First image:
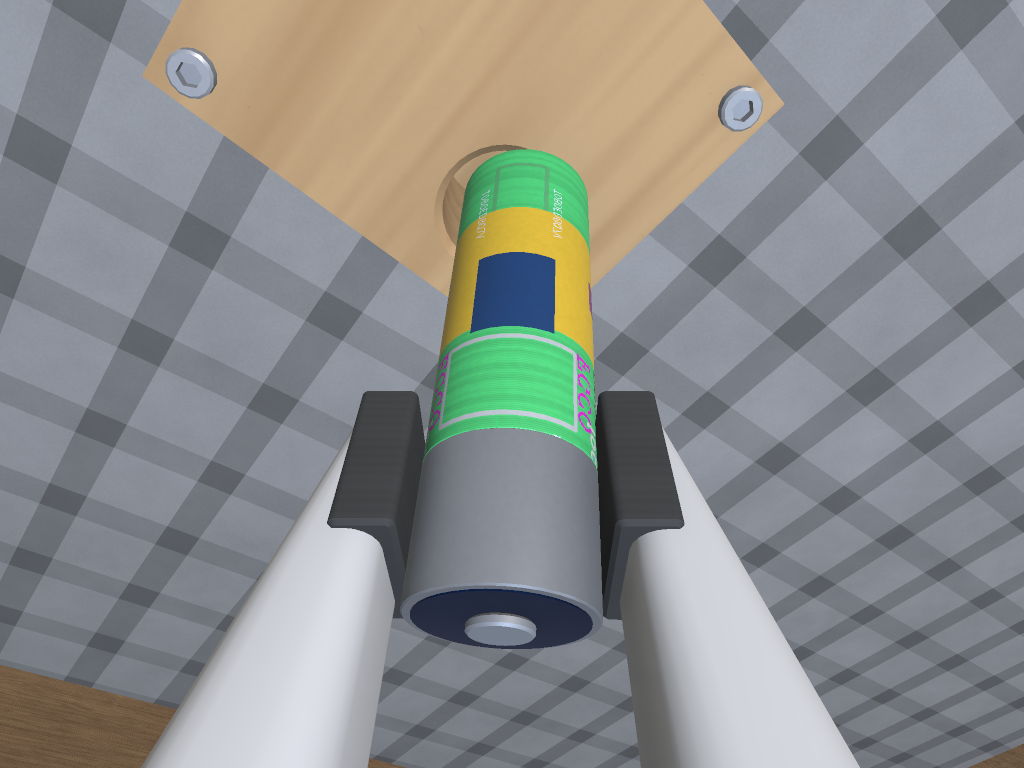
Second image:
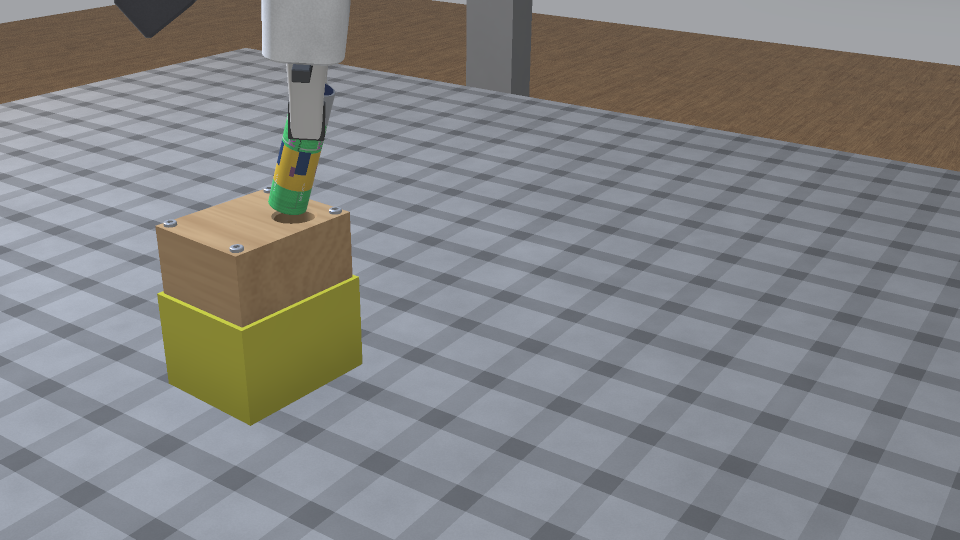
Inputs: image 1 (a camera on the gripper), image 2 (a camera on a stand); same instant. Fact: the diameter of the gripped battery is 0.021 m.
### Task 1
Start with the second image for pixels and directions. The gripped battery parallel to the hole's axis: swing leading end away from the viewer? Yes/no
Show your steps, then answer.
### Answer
If it were straight, the gripped battery would be seen about 70° from end-on
It's seen about 62° from end-on
Its rear end leans 70 - 62 = 8° toward the viewer, so its leading end points away from the viewer
=> No

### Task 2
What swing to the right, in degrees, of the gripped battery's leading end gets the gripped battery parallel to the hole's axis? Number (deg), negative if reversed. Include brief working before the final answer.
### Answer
Leading end at (287, 205)
30 mm back along its center line: (299, 156)
If it were straight, that would be at (283, 152)
The difference has a component of 14.9 px to the right
At about 1.92 px/mm, that's 14.9 / 1.92 = 7.8 mm
Its rear end leans asin(7.8 / 30) = 15° that way, so its leading end points to the left
=> 15

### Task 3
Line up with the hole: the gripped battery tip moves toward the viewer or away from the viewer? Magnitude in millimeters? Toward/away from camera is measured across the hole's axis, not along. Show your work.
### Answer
The second image: leading end at (287, 205), hole at (294, 215)
The first image: leading end at (525, 203), hole at (503, 215)
Let g be the gap along the axis, d the offset away from the second image's camera, and s the offset to the right in the second image
s ≈ -3.3 mm
In the second image it looks 5.5 mm out along the axis: 0.93 g + 0.36 d = 5.5
In the first image it looks 4.1 mm across the axis (right is positive): 1.0 d - 0.02 s = 4.1
Solving: g = 4.4 mm, d = 4.0 mm
=> 4.0 mm toward
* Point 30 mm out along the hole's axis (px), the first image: (515, 296)
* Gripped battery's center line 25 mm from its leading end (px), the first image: (519, 309)
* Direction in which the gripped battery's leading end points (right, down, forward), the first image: [0.05, -0.79, 0.61]
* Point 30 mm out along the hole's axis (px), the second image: (290, 162)
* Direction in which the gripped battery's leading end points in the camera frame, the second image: [-0.29, 0.83, 0.48]
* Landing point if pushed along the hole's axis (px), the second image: (287, 213)
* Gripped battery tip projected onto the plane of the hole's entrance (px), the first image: (523, 194)

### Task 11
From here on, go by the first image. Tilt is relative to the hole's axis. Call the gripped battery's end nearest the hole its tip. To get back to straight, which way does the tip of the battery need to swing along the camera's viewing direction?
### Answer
Away from the camera

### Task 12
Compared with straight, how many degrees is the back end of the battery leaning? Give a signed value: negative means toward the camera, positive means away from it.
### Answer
+15°

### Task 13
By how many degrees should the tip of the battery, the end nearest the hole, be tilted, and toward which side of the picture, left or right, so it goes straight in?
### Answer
9° to the left
